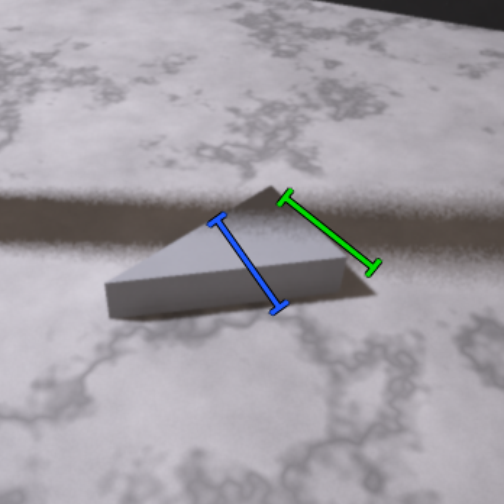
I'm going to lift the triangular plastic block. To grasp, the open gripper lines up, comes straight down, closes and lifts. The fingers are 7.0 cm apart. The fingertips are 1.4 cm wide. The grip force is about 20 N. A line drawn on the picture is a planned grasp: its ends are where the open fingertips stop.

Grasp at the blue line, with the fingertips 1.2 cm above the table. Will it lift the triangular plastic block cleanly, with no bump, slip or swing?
Yes.
